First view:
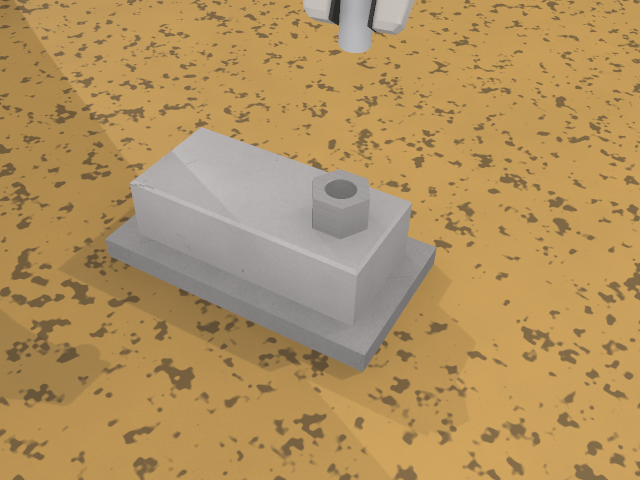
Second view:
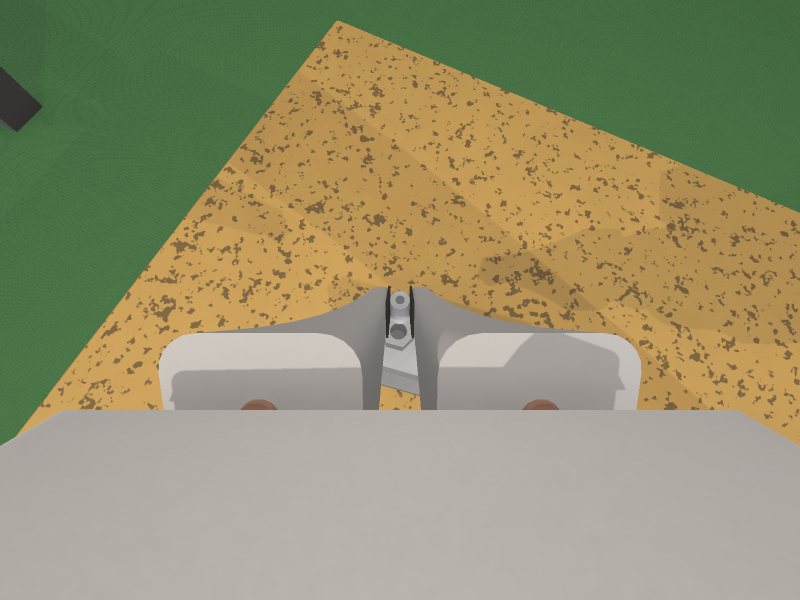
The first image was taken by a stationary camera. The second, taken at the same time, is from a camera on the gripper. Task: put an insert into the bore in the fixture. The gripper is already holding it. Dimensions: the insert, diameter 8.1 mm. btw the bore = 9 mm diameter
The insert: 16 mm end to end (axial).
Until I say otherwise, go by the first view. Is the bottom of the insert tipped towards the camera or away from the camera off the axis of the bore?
away
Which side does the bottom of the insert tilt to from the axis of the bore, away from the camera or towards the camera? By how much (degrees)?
8 degrees away
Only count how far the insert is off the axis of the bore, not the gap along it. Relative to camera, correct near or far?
Near
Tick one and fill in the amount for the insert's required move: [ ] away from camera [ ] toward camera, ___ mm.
Toward camera, 2.9 mm
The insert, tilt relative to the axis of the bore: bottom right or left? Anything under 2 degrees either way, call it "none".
none
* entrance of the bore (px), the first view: [340, 188]
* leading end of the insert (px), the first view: [354, 43]
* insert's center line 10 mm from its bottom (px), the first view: [357, 6]
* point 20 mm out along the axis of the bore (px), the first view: [344, 128]
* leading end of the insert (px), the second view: [400, 315]
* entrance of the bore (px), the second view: [398, 331]
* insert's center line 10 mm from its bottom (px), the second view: [400, 305]
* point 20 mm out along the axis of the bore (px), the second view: [400, 321]
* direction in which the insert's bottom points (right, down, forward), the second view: [0.00, 0.43, 0.90]
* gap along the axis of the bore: 42.9 mm
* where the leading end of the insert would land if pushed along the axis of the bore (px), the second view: [396, 336]
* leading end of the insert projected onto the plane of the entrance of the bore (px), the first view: [346, 182]
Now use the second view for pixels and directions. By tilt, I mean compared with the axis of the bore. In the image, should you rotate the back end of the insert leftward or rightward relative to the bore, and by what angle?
Rightward, 2°
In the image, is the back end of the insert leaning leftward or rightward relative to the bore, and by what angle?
Leftward, 2°
